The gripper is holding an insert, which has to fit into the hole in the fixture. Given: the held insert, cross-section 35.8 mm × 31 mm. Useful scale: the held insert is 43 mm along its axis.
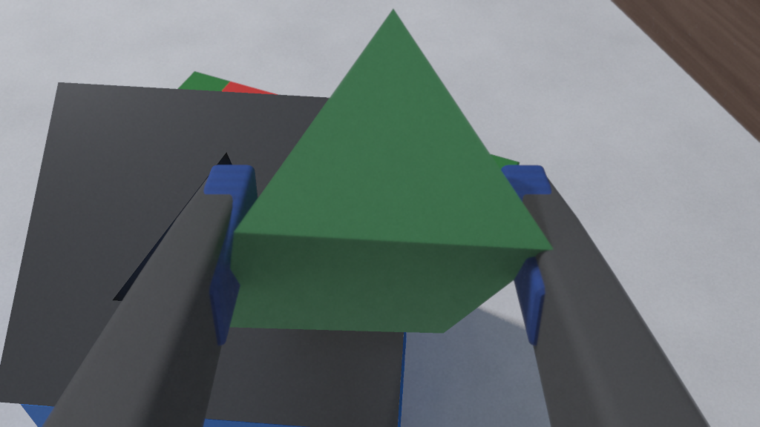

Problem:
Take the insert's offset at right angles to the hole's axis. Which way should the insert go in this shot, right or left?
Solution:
It should go left.
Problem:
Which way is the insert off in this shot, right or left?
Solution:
It's off to the right.
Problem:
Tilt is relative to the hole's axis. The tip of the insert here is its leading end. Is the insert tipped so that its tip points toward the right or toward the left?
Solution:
Its tip points toward the left.
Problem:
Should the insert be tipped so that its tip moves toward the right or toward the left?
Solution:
Its tip should move toward the right.
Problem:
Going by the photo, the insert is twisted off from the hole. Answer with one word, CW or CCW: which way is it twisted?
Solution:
CCW
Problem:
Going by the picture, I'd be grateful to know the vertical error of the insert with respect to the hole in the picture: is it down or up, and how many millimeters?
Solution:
Down, 7.0 mm
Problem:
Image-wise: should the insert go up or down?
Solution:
Up
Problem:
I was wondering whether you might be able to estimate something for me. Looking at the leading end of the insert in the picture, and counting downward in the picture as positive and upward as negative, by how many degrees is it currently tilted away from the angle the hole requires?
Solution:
+7°
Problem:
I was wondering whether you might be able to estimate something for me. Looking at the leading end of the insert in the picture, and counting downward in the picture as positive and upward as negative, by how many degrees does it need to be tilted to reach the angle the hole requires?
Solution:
-7°
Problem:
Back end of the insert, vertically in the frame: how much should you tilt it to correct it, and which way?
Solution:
7°, down
